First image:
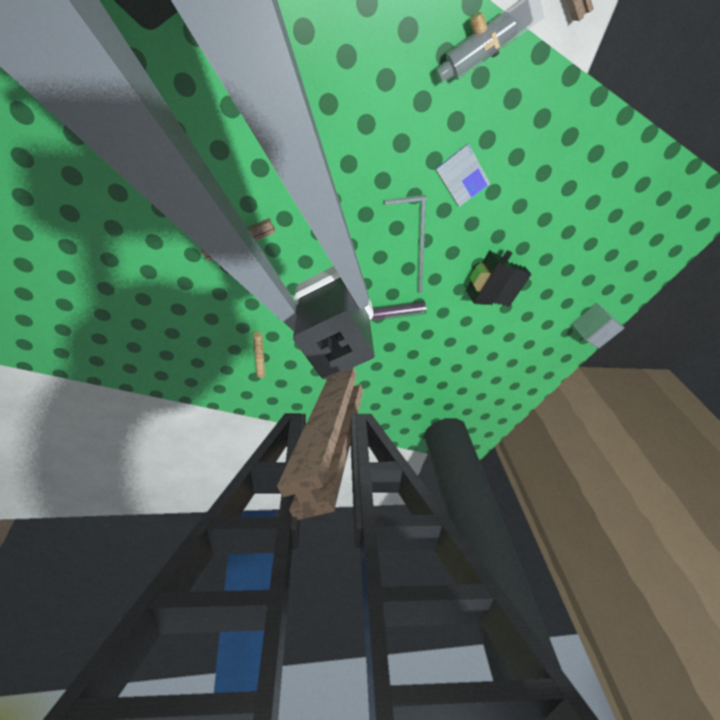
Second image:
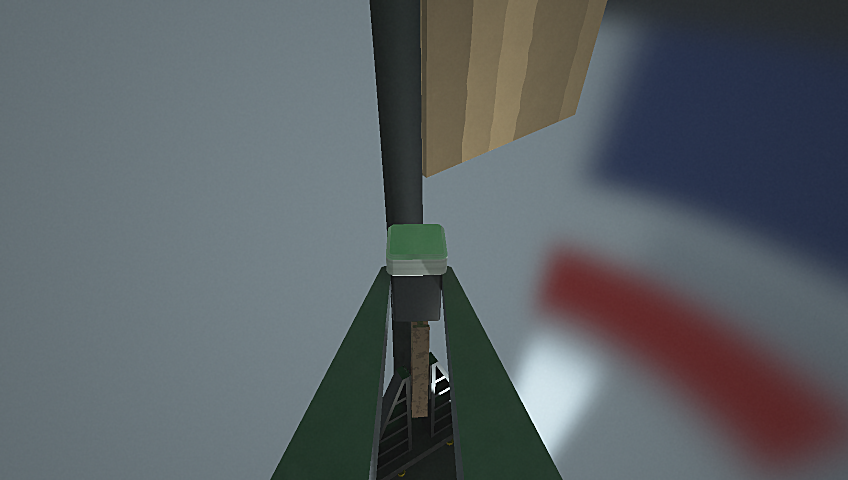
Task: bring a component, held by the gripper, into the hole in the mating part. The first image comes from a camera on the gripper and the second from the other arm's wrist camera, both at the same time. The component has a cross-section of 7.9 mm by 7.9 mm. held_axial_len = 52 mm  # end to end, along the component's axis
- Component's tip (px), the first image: (345, 383)
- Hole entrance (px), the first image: (334, 347)
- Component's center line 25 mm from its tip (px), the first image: (331, 425)
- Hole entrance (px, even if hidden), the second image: (416, 304)
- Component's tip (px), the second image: (420, 323)
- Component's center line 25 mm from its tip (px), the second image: (419, 367)
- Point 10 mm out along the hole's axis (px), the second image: (416, 319)
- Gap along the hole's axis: 1.60 cm
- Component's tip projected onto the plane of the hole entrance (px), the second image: (420, 298)
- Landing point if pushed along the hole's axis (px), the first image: (344, 352)

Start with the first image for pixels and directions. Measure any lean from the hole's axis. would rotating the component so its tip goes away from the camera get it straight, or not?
no

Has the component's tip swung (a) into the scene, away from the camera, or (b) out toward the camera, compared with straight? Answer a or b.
a

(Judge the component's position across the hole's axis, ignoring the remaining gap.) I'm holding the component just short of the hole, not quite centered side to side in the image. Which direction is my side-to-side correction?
Leftward.

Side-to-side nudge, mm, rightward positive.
-3.3 mm

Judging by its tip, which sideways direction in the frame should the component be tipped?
Left

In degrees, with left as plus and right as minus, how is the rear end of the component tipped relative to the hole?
+9.2°

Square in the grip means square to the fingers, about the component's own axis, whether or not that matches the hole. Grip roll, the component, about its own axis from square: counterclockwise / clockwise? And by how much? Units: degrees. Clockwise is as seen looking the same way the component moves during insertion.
22.9° counterclockwise

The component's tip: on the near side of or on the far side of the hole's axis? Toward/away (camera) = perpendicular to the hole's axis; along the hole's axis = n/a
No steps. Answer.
Far side

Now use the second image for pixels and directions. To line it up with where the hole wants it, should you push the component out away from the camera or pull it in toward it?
Pull in
